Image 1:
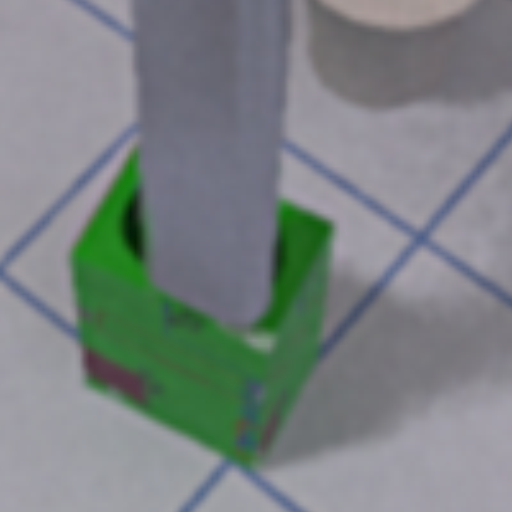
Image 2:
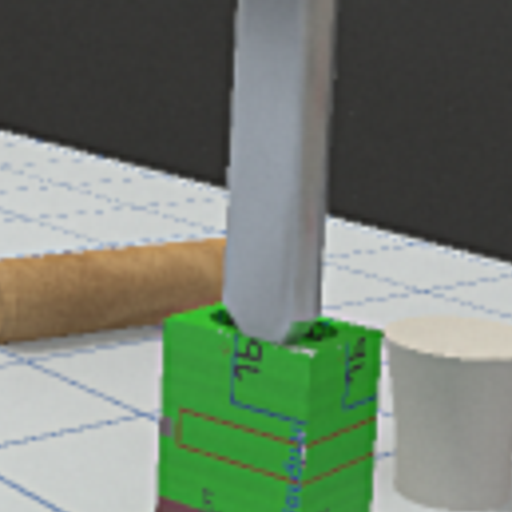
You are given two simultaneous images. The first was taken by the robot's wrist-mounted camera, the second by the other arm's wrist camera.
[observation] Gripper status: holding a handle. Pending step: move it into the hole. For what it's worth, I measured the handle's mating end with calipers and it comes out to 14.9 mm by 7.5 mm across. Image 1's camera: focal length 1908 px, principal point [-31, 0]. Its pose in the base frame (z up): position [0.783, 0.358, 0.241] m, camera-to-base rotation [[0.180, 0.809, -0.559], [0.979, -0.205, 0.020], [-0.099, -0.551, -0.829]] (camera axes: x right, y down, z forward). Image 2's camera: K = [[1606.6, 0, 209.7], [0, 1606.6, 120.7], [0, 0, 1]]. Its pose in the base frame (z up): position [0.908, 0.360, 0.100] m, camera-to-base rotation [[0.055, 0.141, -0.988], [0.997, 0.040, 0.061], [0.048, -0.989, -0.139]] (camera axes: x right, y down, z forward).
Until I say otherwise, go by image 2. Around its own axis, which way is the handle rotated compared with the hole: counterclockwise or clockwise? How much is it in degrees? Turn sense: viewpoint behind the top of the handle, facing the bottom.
1° clockwise
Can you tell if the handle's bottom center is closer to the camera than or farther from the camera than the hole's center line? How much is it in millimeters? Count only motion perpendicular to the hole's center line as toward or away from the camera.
7.2 mm closer
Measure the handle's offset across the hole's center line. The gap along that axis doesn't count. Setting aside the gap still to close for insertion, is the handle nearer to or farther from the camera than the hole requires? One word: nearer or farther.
nearer
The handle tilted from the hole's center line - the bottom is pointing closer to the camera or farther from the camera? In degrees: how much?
0°
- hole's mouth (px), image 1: [202, 237]
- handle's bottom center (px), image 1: [207, 294]
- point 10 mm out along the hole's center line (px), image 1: [202, 197]
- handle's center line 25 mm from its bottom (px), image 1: [208, 191]
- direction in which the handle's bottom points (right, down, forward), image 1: [0.10, 0.55, 0.83]
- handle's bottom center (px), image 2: [269, 336]
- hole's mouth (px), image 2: [273, 323]
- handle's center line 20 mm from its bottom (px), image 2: [277, 193]
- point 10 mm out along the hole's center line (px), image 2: [277, 255]
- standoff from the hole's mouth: 0.1 mm
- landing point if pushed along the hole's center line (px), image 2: [269, 337]
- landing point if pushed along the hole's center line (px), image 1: [207, 294]
